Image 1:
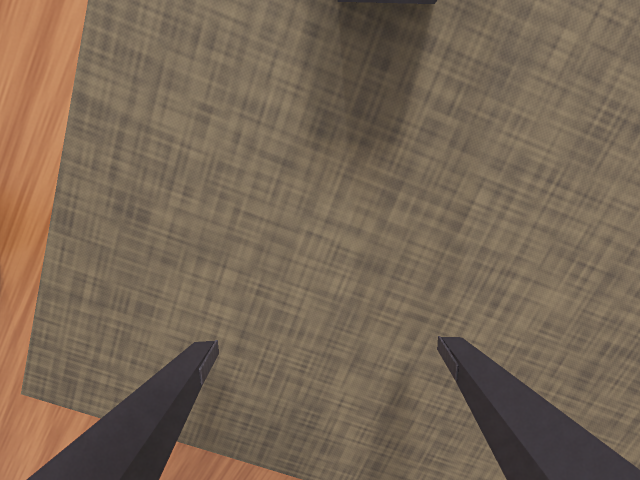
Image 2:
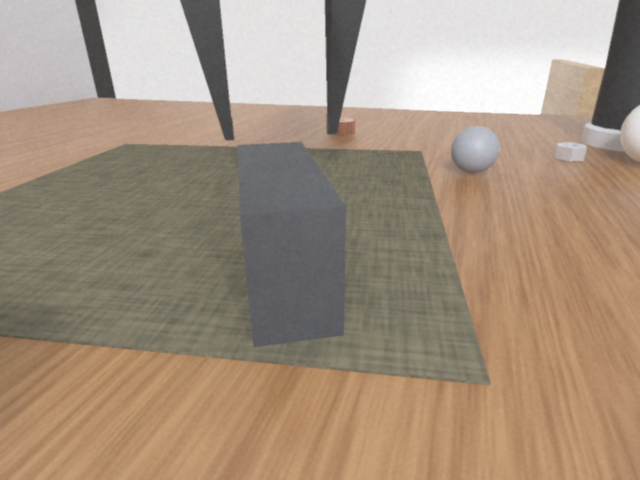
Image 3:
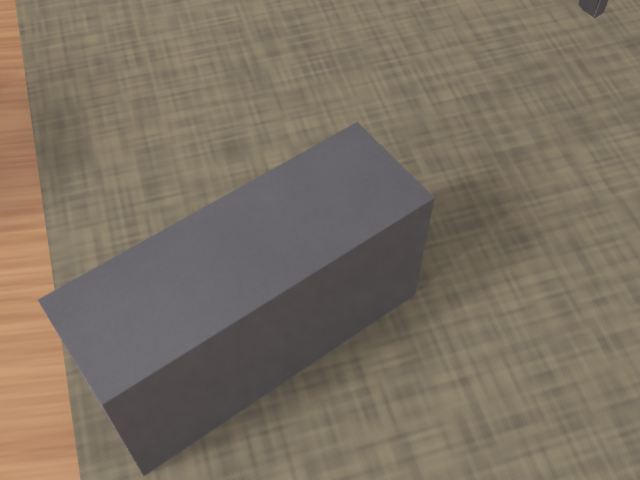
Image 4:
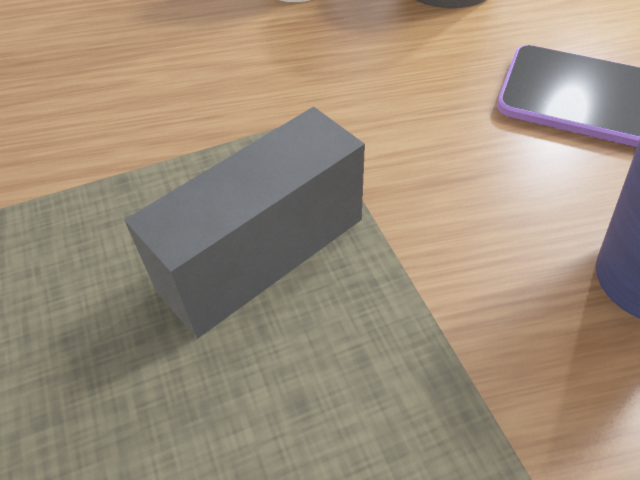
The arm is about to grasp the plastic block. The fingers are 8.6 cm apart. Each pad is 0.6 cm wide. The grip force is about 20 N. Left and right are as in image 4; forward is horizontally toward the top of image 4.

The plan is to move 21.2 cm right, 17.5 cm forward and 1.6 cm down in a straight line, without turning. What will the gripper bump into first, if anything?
Nothing
